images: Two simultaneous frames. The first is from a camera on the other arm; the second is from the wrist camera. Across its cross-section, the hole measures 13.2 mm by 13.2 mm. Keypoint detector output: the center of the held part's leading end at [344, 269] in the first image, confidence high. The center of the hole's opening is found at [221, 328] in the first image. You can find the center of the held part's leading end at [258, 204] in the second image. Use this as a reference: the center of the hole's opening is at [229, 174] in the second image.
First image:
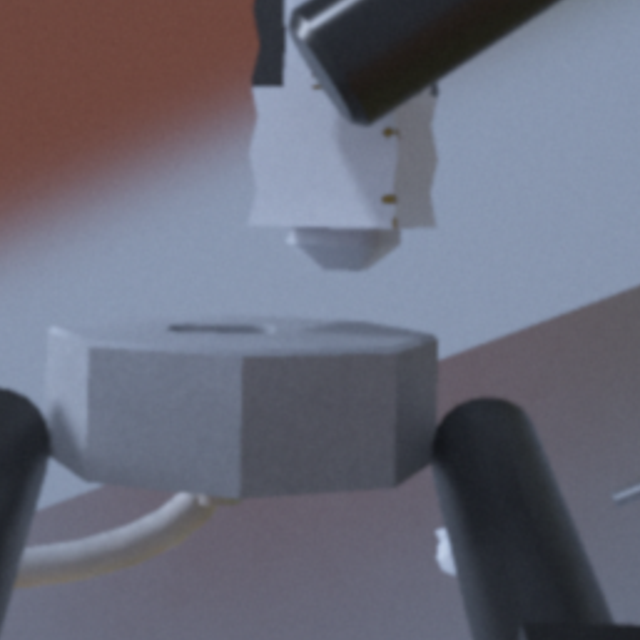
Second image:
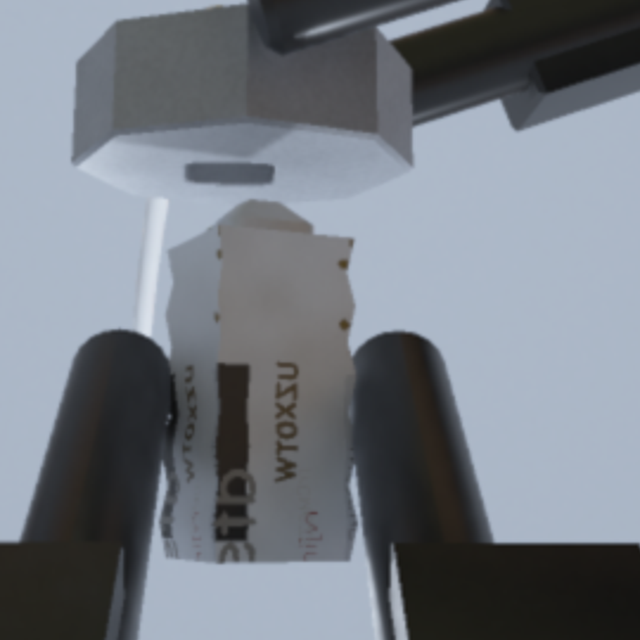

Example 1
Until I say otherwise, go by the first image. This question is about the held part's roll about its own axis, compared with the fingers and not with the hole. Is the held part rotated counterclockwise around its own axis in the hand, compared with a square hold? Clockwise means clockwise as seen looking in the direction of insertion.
no
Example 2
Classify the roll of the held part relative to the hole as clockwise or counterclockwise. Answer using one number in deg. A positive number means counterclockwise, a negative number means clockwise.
-22
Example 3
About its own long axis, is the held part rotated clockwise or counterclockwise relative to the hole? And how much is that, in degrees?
clockwise, 22 degrees
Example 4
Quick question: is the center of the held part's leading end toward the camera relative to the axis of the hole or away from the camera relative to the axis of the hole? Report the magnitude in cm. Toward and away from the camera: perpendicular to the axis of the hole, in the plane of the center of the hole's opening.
toward, 0.3 cm
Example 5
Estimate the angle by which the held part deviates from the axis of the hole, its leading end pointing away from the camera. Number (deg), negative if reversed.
0
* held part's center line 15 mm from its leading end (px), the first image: [346, 150]
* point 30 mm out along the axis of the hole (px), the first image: [225, 94]
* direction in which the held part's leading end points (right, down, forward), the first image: [-0.02, 1.00, -0.03]
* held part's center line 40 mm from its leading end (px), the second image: [256, 516]
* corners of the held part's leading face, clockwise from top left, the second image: [234, 206], [249, 198], [283, 202], [268, 210]
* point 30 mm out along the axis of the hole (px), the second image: [226, 381]
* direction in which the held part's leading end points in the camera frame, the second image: [0.00, -0.96, 0.27]
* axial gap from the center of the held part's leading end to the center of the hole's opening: 0.8 cm
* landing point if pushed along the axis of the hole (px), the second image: [259, 147]
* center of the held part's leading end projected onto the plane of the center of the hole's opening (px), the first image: [343, 333]
